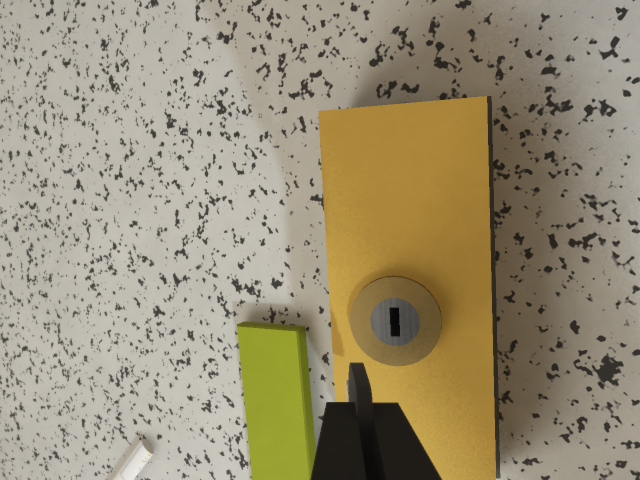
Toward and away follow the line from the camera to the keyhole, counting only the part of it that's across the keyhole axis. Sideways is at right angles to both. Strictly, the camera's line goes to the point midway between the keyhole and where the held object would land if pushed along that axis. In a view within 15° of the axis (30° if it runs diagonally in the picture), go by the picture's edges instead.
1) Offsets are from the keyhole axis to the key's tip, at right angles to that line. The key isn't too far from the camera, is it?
Yes, it is.
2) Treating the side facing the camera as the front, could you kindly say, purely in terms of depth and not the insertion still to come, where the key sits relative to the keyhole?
Behind it
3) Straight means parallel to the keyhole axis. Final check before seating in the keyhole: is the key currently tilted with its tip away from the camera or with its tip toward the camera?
It is tilted with its tip 9° away from the camera.
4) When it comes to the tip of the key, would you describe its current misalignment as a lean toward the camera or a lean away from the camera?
Away
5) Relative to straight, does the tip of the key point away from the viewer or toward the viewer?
away
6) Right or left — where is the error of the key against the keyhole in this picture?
Left
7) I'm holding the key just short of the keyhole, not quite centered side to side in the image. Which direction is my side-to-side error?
Leftward.
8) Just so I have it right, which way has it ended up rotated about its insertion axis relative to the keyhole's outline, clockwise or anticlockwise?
Clockwise
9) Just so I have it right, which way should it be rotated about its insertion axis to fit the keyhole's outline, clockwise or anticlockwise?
Anticlockwise
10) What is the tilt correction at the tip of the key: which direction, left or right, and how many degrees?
Right, 12°
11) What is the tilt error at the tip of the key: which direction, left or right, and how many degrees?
Left, 12°
